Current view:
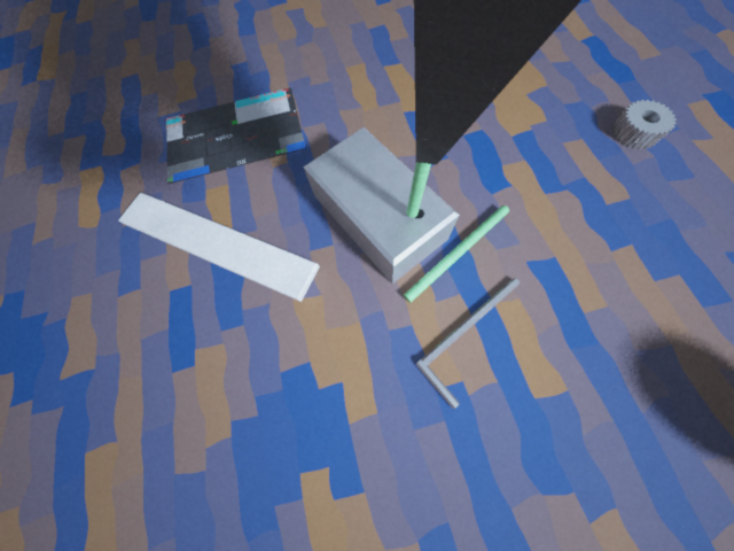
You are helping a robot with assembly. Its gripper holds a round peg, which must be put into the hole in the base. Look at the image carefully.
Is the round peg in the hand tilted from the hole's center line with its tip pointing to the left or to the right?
left
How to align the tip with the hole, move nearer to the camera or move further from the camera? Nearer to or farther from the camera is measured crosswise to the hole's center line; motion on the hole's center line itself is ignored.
further
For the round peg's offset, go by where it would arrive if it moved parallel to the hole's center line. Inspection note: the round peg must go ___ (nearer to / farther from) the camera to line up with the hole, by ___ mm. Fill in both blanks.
Farther from, 1.6 mm
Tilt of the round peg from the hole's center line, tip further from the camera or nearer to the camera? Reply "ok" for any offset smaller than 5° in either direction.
ok
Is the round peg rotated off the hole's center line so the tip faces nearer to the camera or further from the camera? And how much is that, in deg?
further, 1°
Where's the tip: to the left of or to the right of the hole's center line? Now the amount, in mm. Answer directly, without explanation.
left, 2.6 mm
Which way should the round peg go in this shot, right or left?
It should go right.
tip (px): (412, 212)
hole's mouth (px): (418, 213)
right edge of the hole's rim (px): (424, 214)
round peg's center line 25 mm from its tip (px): (420, 174)
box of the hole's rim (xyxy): [411, 207, 424, 218]
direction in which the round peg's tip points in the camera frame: [0.03, 0.31, 0.95]
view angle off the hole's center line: 32°
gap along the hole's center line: 2.4 mm
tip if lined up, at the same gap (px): (418, 210)
